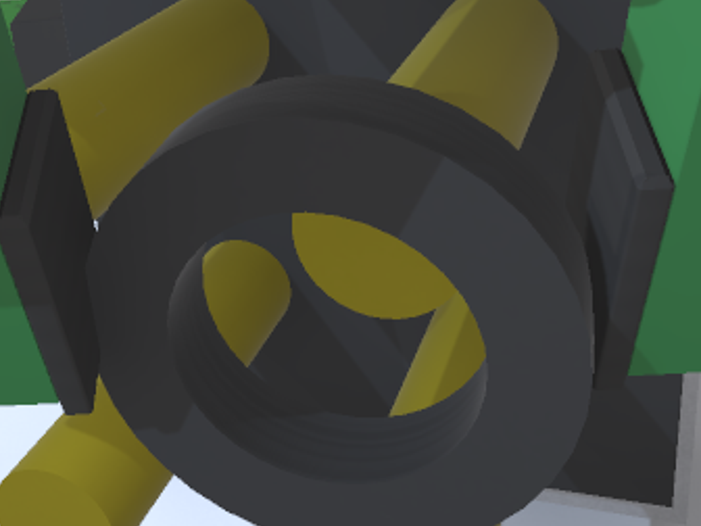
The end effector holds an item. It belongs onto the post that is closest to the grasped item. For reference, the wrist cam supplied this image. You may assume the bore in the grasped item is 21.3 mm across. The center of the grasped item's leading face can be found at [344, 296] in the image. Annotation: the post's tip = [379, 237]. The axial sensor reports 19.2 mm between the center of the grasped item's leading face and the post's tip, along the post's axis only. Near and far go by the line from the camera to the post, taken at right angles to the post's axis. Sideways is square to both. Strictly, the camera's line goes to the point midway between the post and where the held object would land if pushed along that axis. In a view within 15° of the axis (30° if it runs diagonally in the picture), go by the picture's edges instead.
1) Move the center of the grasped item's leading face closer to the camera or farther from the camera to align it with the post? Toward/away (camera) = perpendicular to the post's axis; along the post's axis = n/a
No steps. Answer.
Farther

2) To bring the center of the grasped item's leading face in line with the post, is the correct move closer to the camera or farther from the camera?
Farther

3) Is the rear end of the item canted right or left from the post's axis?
Right
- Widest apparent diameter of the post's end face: 187 px
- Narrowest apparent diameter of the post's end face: 161 px
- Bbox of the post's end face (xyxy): [292, 150, 472, 318]
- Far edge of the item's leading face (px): [254, 445]
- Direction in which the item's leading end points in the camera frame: [0.29, -0.47, 0.83]
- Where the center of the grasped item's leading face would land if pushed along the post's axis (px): [408, 191]
